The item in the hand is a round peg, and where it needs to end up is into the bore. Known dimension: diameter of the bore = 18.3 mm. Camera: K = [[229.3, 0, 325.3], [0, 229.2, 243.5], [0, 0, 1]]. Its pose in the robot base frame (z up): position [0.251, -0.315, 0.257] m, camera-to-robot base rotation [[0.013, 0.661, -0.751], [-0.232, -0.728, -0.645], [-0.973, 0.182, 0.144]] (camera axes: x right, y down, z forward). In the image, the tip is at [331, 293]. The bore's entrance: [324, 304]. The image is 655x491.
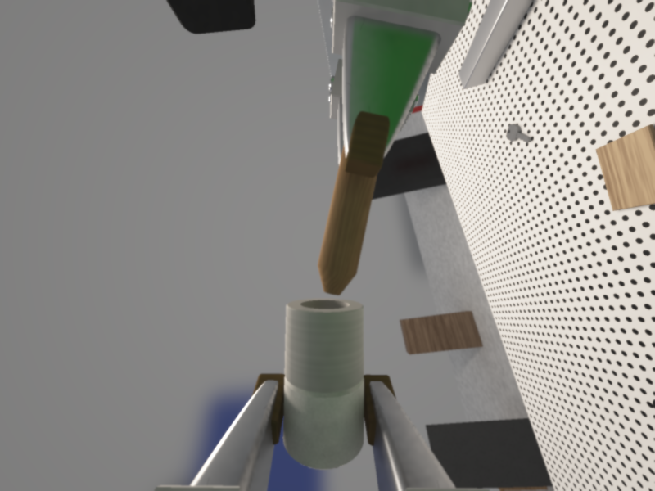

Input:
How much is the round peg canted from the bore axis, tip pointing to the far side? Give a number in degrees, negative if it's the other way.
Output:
1
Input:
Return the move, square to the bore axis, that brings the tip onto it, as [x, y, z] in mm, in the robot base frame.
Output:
[-2.3, -1.7, 2.9]
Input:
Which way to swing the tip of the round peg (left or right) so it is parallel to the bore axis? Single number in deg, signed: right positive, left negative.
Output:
12
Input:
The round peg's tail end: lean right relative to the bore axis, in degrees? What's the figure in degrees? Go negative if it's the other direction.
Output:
12
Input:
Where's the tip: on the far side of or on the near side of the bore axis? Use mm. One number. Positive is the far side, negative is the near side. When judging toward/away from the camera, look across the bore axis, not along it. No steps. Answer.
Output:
-3.2
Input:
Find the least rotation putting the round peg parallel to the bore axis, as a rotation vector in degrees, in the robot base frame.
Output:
[8, 8, -1]
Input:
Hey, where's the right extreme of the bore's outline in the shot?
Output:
[349, 304]
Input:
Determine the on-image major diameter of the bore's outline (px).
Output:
49
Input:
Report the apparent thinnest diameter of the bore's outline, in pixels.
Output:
9
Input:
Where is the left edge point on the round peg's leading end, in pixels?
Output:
[323, 291]
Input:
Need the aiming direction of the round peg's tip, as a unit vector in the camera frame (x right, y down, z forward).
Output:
[-0.21, 0.98, -0.06]
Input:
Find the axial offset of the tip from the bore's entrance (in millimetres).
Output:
4.5
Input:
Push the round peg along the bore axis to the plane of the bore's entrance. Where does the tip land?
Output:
[331, 305]
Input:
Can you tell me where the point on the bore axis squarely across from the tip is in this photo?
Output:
[325, 291]
